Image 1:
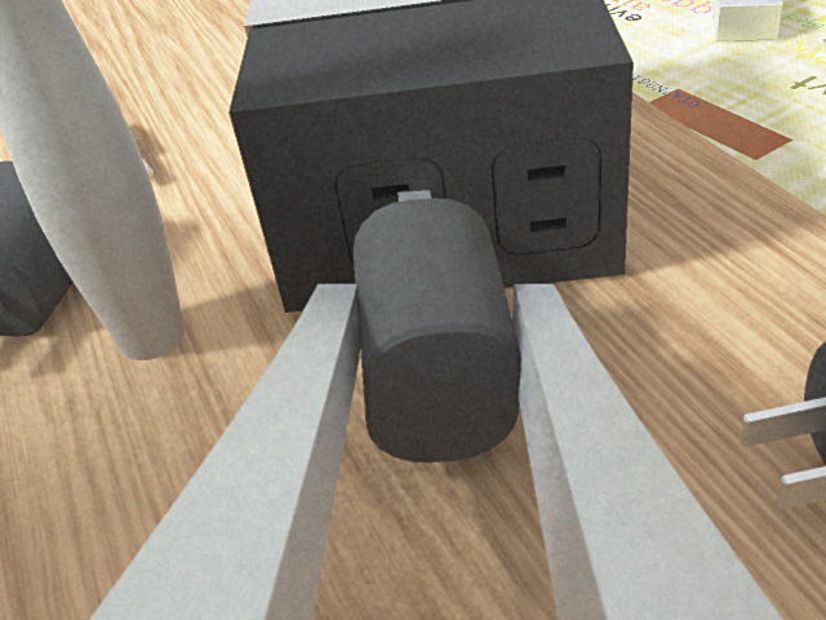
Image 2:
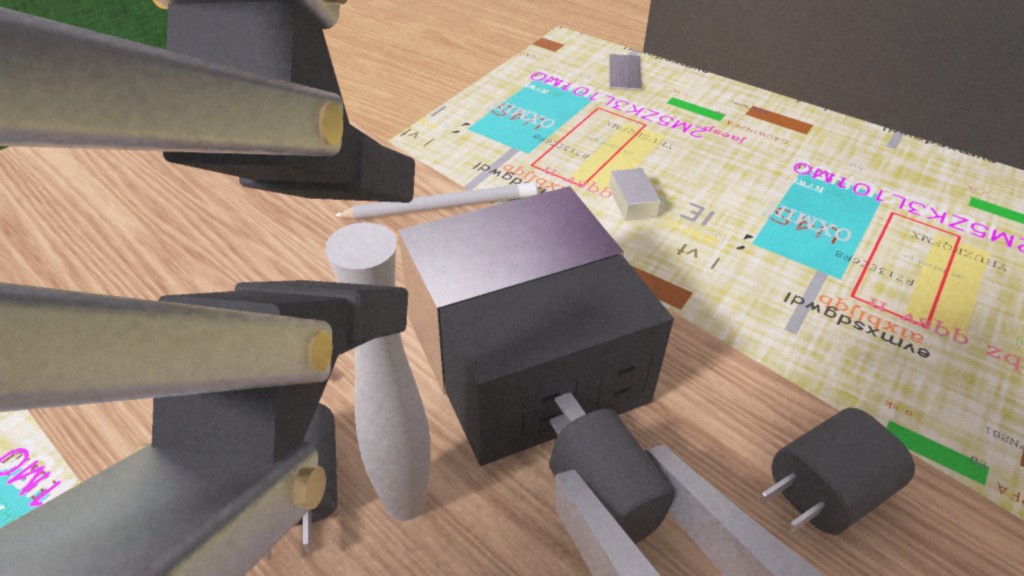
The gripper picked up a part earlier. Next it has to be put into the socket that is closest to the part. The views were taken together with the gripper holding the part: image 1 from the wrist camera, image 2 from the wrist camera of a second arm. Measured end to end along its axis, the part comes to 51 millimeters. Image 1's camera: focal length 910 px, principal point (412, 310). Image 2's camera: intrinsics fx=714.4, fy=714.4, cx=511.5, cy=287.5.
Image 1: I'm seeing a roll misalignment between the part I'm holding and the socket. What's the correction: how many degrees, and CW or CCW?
6° CCW

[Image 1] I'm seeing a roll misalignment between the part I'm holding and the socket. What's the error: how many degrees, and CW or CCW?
6° CW

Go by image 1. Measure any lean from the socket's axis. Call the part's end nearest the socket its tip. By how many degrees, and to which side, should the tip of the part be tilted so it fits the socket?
4° to the right

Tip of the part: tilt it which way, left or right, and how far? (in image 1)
4° to the right

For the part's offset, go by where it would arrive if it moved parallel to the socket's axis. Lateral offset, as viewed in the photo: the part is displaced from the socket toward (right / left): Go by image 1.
Right
